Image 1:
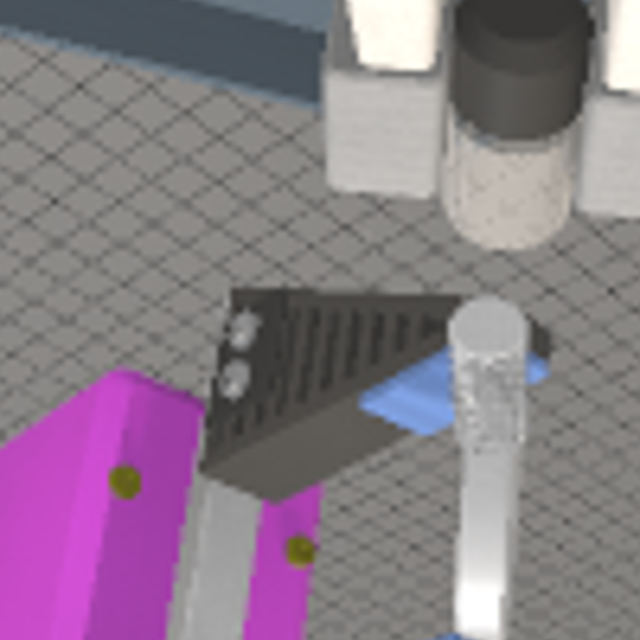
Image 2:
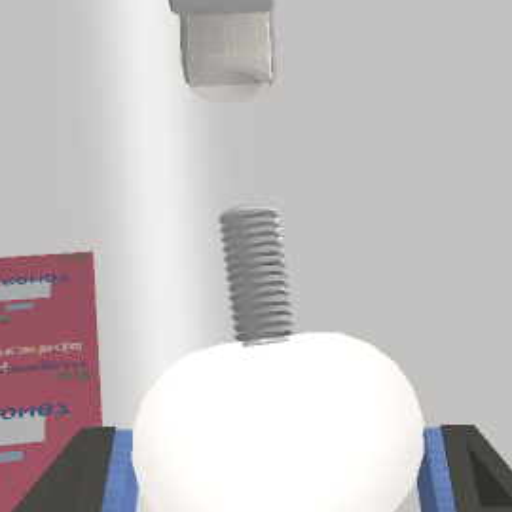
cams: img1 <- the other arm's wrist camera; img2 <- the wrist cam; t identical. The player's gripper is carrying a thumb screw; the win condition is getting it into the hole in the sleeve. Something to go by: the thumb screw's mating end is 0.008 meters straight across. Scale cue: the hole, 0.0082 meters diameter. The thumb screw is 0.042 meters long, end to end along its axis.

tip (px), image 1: (488, 326)
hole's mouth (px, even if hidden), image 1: (507, 199)
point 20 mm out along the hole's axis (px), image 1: (495, 322)
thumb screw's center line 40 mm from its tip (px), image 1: (494, 539)
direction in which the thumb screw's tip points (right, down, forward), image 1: [0.02, -0.62, -0.78]
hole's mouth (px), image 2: (230, 85)
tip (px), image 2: (248, 212)
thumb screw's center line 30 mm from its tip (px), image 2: (279, 445)
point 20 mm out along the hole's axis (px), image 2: (237, 225)
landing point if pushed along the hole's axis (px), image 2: (241, 82)
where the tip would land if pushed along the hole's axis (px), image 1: (498, 212)

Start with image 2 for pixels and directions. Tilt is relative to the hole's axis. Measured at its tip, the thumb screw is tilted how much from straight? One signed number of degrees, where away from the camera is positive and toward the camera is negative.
-4°

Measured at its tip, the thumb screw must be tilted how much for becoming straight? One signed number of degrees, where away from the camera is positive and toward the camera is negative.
+4°
